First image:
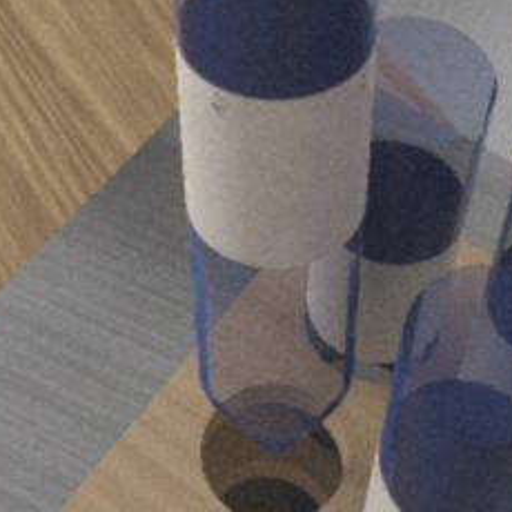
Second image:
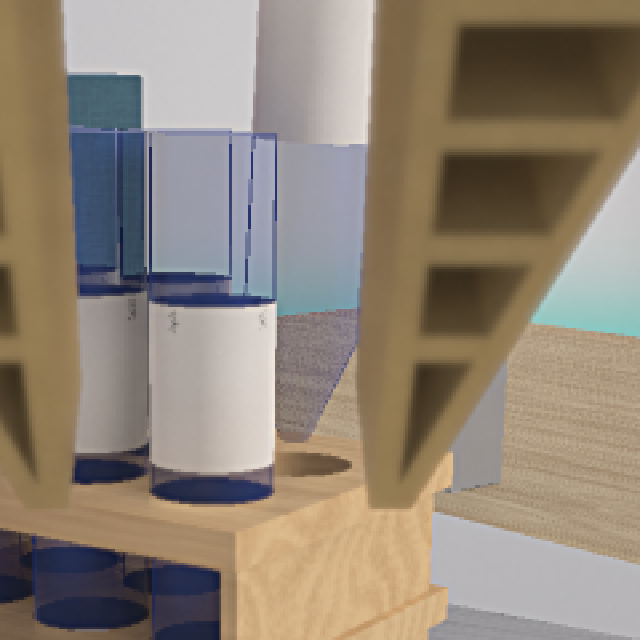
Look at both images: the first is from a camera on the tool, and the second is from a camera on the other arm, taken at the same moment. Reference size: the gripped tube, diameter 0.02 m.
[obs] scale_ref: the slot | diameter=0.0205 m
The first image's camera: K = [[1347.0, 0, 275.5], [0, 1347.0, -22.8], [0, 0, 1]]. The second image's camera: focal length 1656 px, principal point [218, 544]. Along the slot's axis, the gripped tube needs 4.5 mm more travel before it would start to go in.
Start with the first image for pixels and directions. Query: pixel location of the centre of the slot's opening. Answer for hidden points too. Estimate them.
[273, 451]

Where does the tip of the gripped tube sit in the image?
[276, 436]

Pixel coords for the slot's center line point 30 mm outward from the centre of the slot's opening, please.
[283, 343]

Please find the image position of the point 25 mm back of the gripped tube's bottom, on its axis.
[276, 331]

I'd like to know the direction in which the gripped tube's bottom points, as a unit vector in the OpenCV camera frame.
[0.00, 0.75, 0.66]

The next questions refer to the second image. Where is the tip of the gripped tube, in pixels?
[294, 438]

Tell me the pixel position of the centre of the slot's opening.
[294, 464]

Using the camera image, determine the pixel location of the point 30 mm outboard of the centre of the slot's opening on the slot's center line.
[297, 292]

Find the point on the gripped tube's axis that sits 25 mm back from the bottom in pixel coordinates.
[302, 297]

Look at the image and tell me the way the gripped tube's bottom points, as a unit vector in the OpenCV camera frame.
[-0.04, 0.94, 0.33]

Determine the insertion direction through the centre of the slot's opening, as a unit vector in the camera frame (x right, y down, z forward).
[0.00, 0.97, 0.26]

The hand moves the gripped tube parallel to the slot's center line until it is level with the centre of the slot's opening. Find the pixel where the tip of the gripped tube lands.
[293, 464]

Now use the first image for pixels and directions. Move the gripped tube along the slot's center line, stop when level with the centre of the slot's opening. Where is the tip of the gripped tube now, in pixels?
[274, 451]

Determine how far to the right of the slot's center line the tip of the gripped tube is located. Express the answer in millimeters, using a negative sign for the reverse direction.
0.1

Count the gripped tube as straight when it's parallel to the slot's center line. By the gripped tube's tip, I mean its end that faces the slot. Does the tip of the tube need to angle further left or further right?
Further left

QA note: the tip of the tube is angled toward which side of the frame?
Right

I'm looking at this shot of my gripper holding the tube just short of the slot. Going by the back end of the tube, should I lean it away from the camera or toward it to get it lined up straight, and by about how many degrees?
Toward the camera, 4°

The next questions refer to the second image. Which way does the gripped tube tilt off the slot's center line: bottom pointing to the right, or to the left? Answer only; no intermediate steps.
left

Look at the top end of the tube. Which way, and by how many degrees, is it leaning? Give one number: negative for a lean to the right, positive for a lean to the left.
-2°
